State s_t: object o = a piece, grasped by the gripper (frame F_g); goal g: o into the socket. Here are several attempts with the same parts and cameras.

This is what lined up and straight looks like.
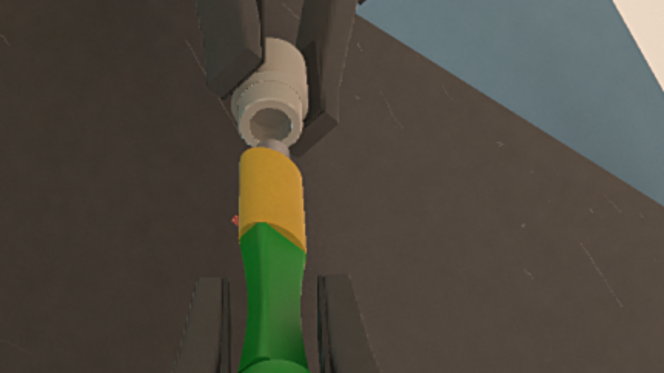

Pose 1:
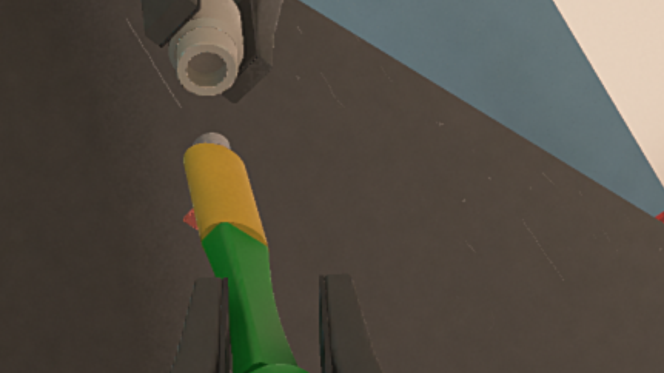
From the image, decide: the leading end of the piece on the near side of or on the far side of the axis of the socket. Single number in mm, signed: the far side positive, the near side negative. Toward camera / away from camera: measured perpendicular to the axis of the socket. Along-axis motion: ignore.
3.5
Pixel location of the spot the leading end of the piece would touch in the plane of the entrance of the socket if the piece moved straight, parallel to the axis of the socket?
[207, 84]
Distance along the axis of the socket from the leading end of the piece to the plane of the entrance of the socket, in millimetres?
24.2 mm

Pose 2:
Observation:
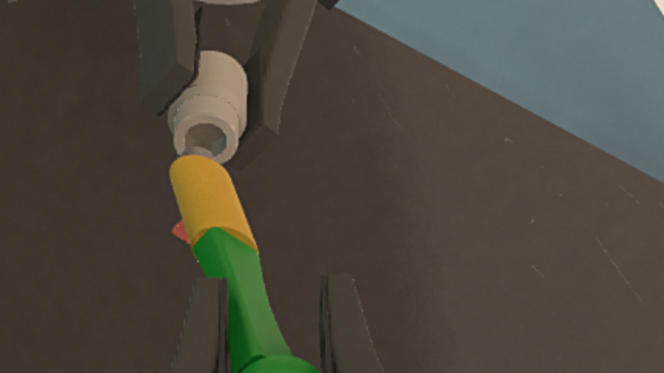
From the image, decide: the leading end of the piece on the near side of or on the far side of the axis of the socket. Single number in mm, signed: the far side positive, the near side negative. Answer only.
0.2
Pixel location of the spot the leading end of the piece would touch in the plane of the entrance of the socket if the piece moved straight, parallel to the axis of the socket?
[196, 141]
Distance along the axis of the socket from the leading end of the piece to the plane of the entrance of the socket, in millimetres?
7.2 mm

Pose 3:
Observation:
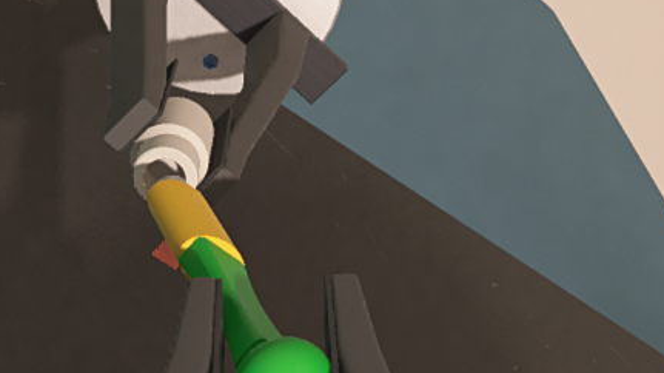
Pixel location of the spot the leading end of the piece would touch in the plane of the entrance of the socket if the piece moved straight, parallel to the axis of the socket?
[173, 178]
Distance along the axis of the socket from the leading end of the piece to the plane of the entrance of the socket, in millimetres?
5.8 mm

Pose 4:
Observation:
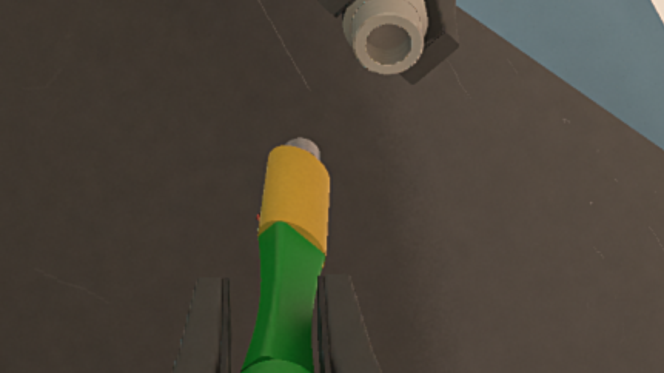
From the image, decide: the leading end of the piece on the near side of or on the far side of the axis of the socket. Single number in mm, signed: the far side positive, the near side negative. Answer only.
22.2
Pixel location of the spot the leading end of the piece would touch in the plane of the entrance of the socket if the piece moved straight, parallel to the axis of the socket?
[300, 152]
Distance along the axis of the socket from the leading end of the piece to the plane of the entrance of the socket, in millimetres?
0.4 mm
